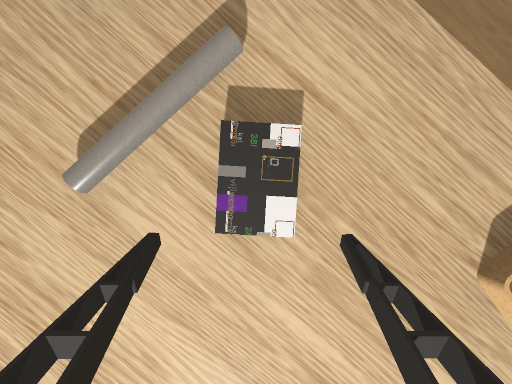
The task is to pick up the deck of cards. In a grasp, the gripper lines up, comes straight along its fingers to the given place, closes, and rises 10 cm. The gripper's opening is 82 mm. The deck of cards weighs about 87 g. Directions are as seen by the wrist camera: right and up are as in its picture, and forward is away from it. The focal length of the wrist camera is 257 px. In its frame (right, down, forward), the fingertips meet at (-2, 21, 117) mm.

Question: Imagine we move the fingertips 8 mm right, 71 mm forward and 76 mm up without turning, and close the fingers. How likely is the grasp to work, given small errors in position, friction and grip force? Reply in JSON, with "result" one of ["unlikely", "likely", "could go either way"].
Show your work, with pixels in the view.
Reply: Open fingertips: (208, 116) and (320, 118)
Their height above the table: 36 mm
Way in: clear.
Between the pads: nothing. They close 39 mm to the side of it.
Answer: {"result": "unlikely"}
